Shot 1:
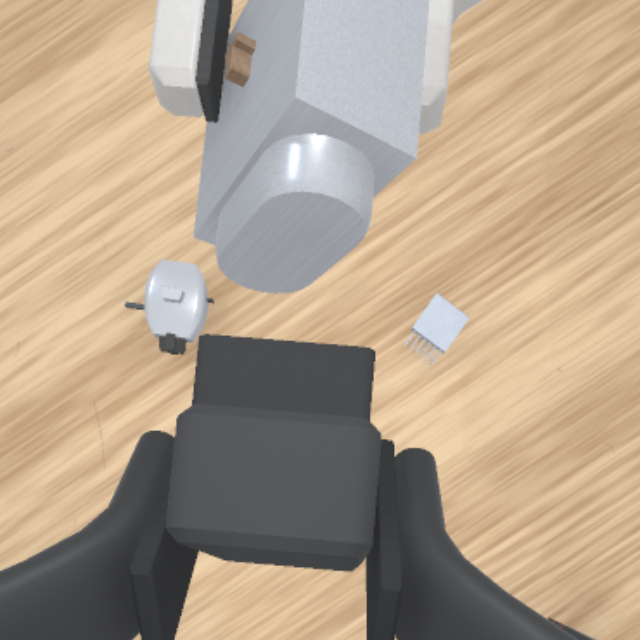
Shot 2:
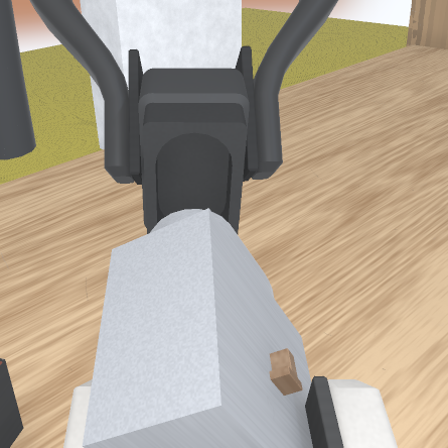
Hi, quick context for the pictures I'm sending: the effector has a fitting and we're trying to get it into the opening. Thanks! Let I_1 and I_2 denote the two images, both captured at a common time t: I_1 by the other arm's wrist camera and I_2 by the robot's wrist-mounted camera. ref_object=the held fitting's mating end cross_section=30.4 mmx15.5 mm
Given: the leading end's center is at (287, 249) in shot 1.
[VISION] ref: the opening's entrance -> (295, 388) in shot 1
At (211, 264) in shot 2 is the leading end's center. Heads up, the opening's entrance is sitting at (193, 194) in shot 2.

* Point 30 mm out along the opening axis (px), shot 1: (314, 182)
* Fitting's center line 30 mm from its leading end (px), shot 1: (306, 57)
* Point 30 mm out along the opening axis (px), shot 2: (196, 305)
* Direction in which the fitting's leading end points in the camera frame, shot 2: [0.00, -0.59, 0.81]
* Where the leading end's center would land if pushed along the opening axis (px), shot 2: (207, 196)
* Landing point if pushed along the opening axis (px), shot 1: (274, 387)
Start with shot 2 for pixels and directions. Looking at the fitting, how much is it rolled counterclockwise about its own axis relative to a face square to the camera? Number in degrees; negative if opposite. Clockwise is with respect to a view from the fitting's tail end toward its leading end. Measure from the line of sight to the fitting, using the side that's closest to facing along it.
25
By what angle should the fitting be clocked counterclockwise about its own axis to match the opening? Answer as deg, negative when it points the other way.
-30
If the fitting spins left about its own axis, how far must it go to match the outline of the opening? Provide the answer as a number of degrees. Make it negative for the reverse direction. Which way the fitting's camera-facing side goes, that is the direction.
-30
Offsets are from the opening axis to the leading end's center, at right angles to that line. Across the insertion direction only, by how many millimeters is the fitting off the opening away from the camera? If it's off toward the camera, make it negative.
+0.7 mm
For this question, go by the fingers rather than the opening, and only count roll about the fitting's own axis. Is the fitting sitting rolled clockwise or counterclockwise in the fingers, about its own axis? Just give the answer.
Counterclockwise
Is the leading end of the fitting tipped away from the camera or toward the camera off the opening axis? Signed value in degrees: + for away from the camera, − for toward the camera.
-2
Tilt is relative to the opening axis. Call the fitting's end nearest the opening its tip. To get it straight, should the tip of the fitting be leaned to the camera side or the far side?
Lean it 2° to the far side.
